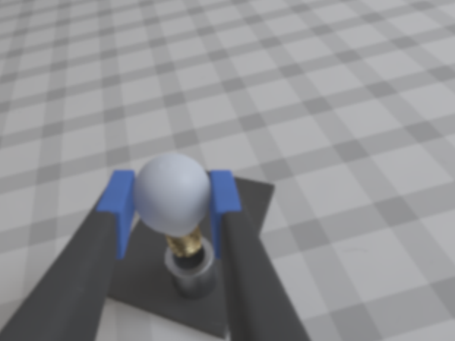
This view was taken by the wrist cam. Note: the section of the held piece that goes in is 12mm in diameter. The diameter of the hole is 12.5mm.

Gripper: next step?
It's lined up and straight, so push it straight in.
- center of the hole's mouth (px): (188, 254)
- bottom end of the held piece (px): (185, 242)
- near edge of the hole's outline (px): (192, 269)
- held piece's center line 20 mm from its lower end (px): (175, 206)
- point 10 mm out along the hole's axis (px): (184, 237)
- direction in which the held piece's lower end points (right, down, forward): [0.15, 0.78, 0.60]
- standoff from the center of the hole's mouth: 7 mm
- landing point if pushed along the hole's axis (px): (188, 254)
